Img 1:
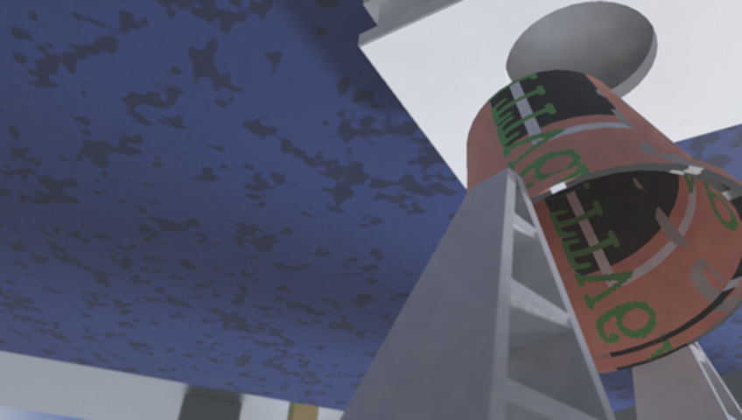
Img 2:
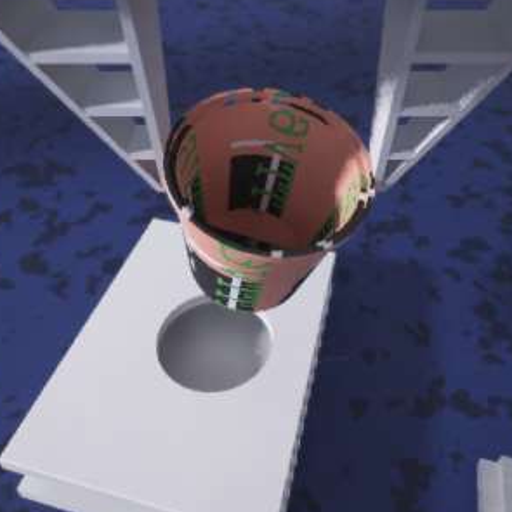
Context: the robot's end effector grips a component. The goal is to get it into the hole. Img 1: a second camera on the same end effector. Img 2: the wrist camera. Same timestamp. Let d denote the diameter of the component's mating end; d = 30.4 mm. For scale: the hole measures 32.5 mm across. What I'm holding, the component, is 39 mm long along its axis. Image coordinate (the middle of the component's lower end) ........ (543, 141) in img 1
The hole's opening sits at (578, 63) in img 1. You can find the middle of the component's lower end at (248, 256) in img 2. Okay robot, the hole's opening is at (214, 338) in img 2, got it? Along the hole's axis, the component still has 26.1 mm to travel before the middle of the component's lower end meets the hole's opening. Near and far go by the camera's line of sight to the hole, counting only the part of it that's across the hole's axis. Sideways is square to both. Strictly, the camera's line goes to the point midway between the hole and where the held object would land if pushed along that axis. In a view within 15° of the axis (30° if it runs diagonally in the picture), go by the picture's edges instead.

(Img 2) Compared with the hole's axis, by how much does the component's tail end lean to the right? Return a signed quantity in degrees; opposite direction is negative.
7
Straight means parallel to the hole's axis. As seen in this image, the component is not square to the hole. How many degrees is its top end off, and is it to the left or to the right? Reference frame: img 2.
7 degrees, to the right
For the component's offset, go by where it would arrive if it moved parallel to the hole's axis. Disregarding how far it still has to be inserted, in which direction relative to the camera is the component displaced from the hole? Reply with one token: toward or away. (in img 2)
away
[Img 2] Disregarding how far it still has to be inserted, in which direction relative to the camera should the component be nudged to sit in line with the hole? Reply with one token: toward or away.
toward
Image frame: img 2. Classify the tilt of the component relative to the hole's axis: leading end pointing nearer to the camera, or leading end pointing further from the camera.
Further
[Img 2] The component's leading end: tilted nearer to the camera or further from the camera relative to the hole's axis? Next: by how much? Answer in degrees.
Further, 16 deg
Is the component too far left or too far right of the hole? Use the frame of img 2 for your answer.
right
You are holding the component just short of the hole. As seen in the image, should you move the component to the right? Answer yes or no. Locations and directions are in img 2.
No
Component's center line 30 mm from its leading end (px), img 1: (590, 243)
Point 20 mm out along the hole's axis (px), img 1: (592, 128)
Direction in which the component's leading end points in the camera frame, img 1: [-0.01, -0.63, 0.78]
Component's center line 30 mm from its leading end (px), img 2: (265, 189)
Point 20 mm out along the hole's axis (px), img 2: (210, 290)
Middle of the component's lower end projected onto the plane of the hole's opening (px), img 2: (249, 319)
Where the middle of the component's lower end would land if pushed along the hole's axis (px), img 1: (531, 53)
